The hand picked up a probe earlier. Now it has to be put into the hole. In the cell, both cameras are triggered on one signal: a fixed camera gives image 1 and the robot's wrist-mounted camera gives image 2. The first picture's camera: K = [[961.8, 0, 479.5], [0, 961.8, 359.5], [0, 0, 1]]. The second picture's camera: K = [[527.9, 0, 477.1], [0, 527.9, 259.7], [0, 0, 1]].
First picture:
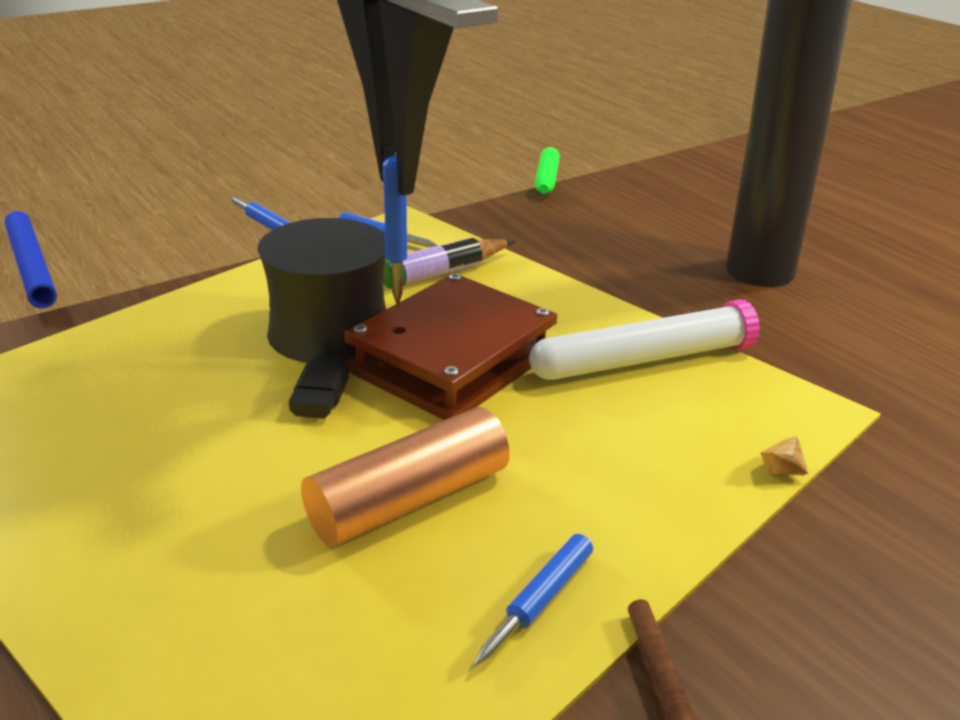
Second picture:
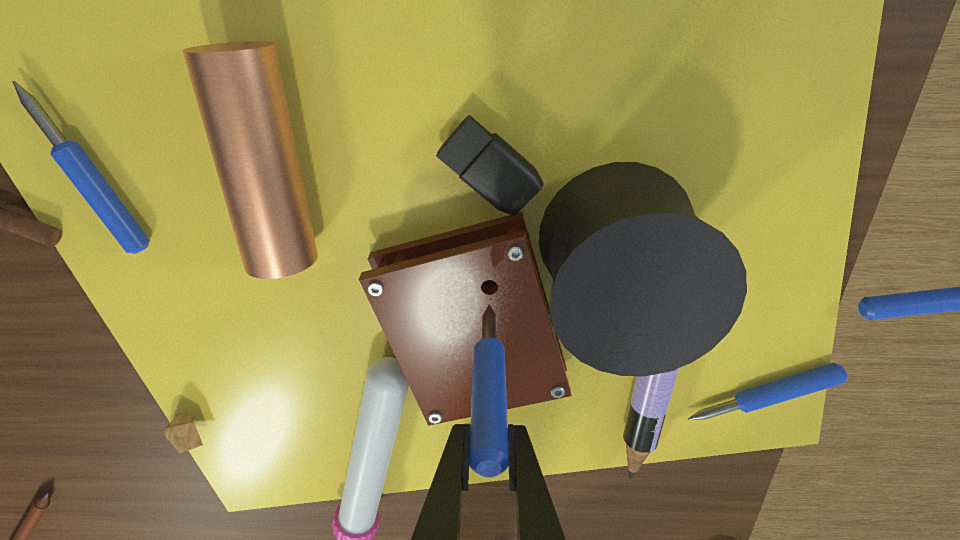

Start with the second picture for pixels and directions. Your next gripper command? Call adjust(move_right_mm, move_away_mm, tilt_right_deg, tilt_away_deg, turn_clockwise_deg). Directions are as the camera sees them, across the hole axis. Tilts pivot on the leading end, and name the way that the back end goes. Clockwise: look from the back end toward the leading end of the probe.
adjust(0.0, 0.3, 0, 0, 0)

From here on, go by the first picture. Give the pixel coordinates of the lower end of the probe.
(397, 306)

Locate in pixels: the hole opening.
(398, 330)

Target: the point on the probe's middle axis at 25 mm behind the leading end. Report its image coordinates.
(396, 260)

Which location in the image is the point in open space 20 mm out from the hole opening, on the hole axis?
(398, 295)

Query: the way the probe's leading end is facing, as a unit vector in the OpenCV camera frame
[-0.03, 0.84, 0.53]

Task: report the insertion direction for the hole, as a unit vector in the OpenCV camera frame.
[-0.03, 0.84, 0.54]

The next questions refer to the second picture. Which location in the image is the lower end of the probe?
(489, 305)

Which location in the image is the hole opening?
(489, 287)

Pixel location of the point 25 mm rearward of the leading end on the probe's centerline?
(489, 346)

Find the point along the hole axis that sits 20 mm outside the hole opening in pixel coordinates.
(489, 315)

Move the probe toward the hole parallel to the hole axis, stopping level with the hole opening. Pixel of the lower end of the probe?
(489, 286)

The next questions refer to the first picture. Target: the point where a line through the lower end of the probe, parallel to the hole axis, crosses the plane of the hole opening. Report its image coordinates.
(398, 330)
